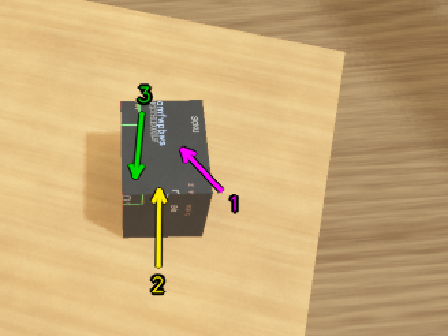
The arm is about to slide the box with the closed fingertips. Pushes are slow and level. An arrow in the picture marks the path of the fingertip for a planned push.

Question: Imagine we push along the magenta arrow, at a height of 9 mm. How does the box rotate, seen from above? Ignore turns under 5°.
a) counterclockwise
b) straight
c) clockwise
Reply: a
